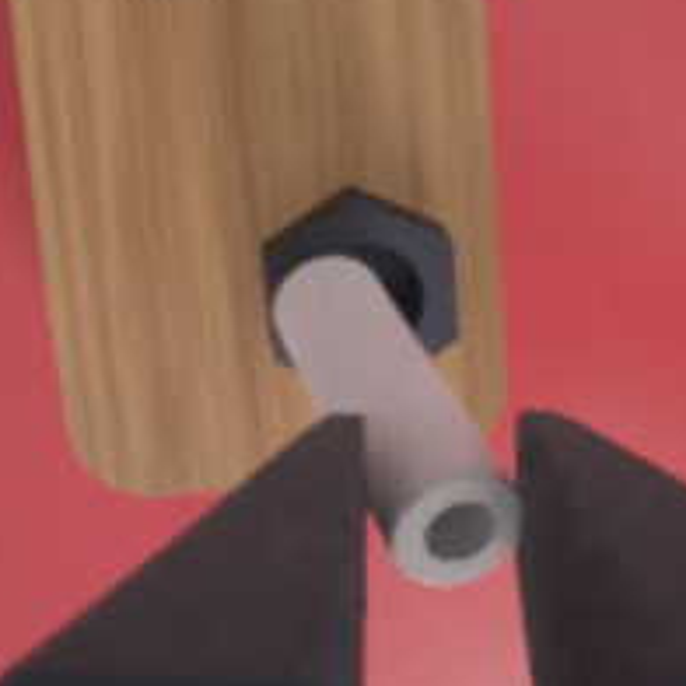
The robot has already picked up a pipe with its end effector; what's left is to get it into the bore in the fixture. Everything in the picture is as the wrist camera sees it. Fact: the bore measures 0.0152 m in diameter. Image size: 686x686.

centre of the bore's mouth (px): (363, 301)
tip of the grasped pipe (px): (328, 306)
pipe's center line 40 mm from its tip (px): (432, 485)
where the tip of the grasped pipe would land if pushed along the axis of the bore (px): (327, 302)
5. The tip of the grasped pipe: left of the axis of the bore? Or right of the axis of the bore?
left
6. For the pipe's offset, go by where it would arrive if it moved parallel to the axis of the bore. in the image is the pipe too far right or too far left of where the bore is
too far left
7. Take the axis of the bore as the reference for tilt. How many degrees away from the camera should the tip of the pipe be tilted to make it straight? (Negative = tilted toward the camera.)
9°
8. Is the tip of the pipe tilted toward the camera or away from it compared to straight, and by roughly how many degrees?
Toward the camera, 9°
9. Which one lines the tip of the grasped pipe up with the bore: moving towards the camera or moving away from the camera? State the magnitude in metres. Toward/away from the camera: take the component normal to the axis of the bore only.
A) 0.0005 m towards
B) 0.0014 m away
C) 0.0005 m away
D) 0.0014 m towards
B
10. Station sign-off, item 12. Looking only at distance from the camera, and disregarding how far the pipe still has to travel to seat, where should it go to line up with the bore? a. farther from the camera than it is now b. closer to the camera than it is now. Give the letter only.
a
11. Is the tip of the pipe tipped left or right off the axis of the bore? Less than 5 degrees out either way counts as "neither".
left
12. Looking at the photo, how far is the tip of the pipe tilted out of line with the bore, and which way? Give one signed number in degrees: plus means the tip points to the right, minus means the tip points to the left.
-6°
